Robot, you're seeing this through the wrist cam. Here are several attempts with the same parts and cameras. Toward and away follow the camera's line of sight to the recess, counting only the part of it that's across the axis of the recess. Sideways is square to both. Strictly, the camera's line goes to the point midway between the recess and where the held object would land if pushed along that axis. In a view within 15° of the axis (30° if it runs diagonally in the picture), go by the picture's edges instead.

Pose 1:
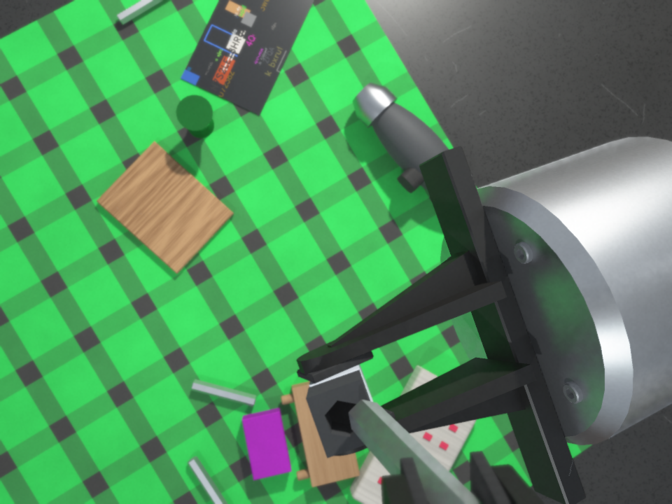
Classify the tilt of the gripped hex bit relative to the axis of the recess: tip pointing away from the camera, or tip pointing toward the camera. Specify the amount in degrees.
toward, 10 deg
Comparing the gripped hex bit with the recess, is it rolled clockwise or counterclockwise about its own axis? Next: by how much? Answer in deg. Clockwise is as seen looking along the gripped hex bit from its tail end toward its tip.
clockwise, 7 deg
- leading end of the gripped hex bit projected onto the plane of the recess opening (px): (363, 411)
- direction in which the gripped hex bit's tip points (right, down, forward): [-0.33, -0.15, 0.93]

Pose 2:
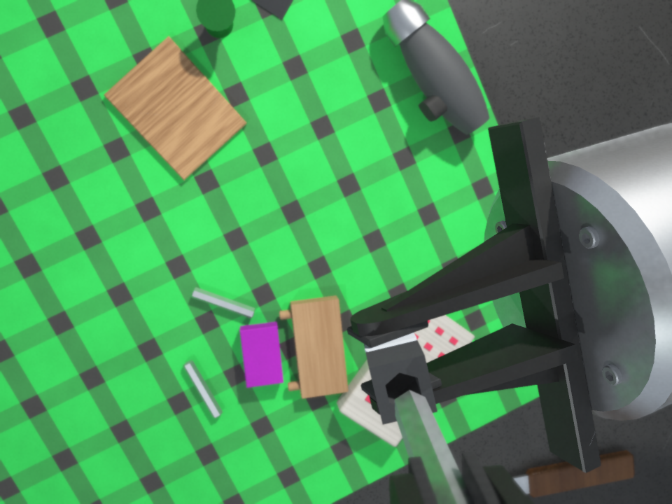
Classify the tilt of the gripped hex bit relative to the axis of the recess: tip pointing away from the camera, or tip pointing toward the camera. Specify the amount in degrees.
toward, 2 deg
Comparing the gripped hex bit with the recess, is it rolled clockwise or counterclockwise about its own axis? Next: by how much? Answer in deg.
clockwise, 10 deg
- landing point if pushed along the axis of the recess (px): (406, 396)
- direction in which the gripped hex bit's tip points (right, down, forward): [-0.06, -0.19, 0.98]

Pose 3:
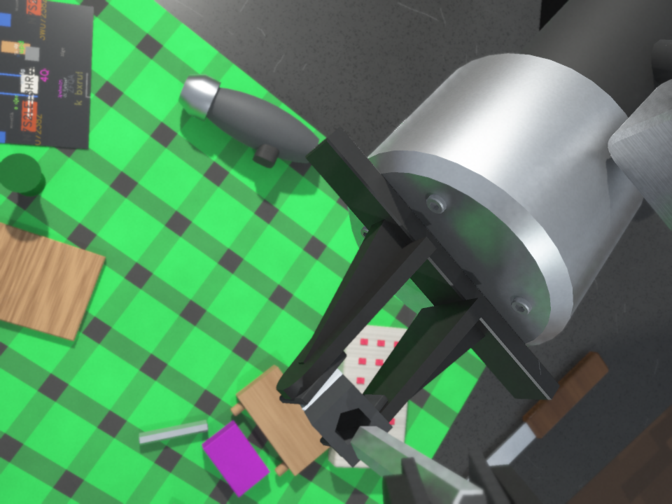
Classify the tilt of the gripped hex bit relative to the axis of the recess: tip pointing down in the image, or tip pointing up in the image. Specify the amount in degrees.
down, 5 deg
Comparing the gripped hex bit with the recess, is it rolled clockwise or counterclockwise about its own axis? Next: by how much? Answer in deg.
clockwise, 18 deg
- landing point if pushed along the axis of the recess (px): (360, 433)
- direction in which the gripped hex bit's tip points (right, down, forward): [-0.31, 0.05, 0.95]

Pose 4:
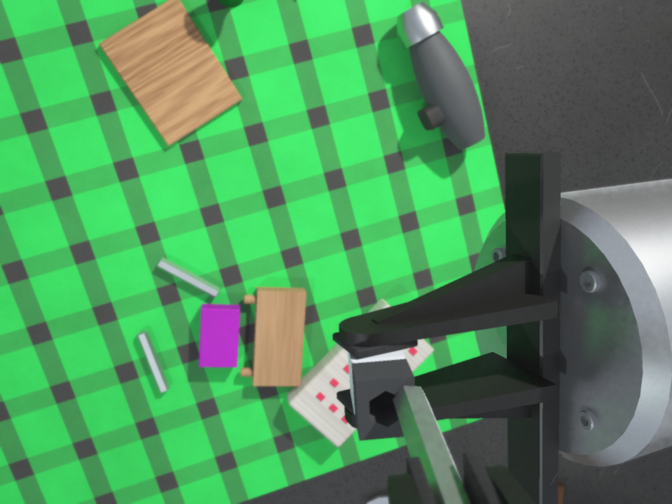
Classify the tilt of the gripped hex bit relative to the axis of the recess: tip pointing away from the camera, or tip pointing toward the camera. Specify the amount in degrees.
toward, 3 deg
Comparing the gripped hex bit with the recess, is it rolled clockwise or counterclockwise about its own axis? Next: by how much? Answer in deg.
counterclockwise, 22 deg
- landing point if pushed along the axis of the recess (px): (409, 398)
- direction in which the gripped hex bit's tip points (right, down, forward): [-0.06, -0.24, 0.97]

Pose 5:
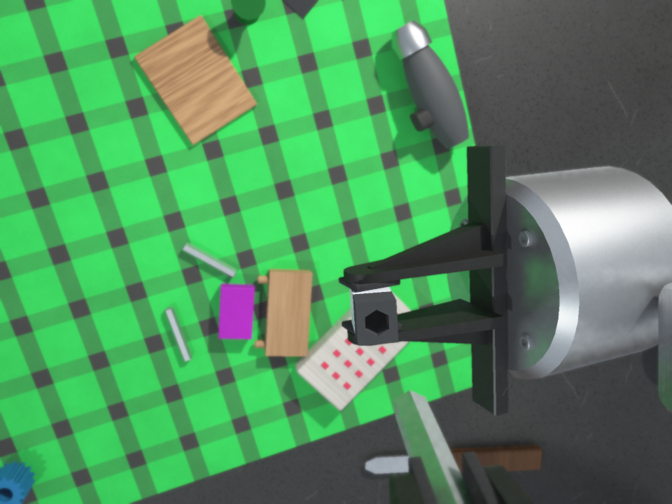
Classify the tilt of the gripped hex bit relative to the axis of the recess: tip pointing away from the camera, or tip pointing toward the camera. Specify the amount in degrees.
0 deg
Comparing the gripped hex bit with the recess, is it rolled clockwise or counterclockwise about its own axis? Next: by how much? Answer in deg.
0 deg
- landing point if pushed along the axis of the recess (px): (377, 323)
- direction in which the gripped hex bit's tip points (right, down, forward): [-0.06, -0.19, 0.98]
